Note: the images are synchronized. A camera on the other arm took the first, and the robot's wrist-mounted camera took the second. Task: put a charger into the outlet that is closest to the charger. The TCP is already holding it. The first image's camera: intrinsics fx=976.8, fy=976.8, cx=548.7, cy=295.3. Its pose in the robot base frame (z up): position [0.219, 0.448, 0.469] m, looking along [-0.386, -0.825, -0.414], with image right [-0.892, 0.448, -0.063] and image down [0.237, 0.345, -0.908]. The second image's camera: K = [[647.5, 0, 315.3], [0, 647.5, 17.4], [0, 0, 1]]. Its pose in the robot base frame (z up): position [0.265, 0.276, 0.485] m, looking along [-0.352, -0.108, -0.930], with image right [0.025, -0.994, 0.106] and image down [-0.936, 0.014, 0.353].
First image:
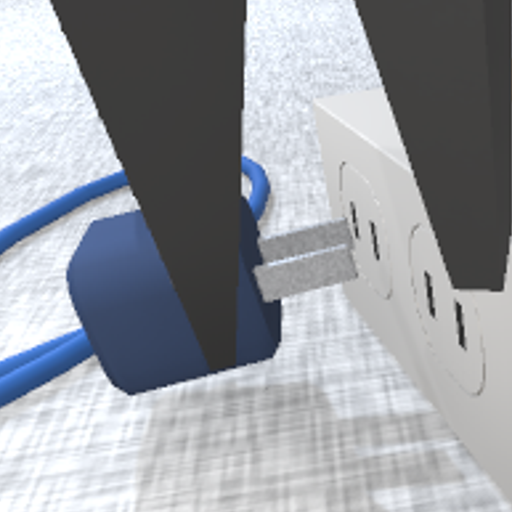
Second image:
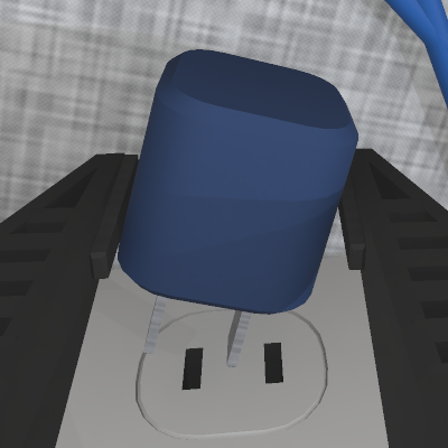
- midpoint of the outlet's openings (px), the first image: [364, 230]
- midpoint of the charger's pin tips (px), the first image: [352, 246]
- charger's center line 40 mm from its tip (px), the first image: [127, 303]
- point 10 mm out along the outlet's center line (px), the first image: [311, 242]
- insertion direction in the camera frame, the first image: [0.89, -0.24, 0.39]
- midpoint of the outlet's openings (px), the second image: [233, 365]
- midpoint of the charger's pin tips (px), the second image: [191, 347]
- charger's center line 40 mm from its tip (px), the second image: [255, 111]
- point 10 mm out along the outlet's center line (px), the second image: [232, 316]
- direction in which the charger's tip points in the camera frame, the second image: [-0.27, 0.95, 0.19]
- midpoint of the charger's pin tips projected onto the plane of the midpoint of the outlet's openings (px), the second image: [192, 367]
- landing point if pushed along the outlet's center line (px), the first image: [375, 241]
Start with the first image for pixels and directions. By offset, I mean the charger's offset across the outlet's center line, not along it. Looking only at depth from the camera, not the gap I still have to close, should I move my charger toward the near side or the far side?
Toward the far side.
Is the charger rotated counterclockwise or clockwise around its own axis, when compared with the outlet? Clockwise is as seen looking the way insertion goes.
clockwise
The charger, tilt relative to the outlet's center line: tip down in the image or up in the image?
up
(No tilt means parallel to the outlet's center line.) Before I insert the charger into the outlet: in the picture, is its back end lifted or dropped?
Dropped
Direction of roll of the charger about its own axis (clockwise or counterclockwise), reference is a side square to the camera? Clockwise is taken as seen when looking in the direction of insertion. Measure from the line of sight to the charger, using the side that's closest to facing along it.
clockwise
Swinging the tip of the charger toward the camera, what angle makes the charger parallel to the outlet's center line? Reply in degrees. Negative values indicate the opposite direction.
-17
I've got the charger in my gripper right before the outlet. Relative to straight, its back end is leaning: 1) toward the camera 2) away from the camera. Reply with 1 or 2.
2
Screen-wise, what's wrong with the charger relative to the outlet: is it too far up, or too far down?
It's too far down on the screen.
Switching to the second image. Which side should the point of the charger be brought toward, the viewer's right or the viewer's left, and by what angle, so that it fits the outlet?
The viewer's right, 15°
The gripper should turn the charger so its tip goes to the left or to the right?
So the tip goes to the right.
